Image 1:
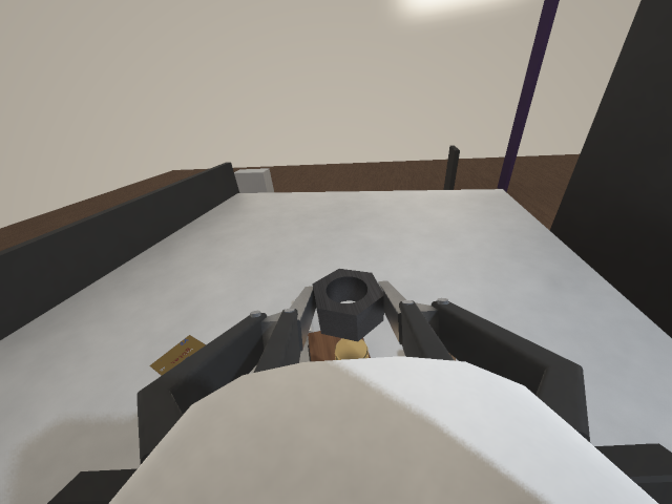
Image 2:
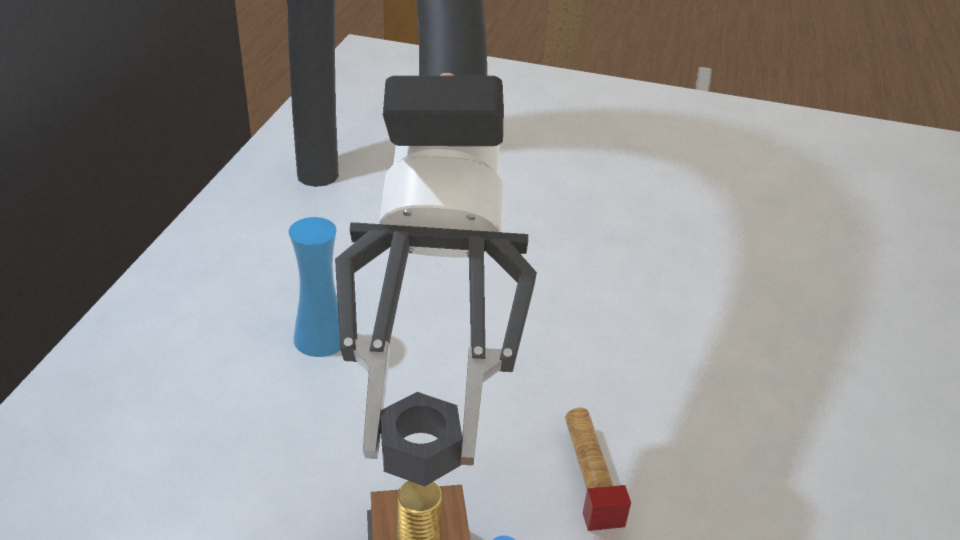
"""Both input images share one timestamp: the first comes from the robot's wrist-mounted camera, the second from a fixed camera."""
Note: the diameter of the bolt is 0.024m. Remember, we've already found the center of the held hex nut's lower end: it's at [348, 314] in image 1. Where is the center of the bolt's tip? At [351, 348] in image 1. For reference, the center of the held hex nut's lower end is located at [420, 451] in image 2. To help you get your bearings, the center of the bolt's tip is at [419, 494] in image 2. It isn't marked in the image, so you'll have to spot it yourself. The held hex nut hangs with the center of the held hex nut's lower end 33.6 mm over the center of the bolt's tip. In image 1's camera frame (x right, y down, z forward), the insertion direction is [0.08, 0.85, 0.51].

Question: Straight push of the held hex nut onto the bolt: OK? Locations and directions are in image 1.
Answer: Yes. It's lined up and straight, so slide it straight on.

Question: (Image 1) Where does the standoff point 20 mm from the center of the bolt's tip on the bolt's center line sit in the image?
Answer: [349, 328]

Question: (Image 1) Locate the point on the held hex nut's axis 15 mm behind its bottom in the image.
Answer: [347, 296]

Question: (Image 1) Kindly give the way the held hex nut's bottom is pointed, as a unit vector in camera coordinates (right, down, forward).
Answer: [0.08, 0.85, 0.51]

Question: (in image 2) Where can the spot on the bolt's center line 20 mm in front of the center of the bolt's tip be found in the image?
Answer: [420, 469]

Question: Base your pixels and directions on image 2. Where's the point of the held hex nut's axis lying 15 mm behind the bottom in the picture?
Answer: [420, 431]

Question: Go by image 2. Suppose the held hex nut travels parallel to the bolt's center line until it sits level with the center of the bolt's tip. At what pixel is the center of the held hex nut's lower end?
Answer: [419, 493]

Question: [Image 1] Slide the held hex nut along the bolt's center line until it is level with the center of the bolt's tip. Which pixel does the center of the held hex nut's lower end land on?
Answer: [351, 349]

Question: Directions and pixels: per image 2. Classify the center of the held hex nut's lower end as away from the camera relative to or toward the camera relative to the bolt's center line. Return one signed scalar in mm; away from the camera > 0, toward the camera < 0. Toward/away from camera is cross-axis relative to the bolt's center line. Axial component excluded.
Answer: 0.2
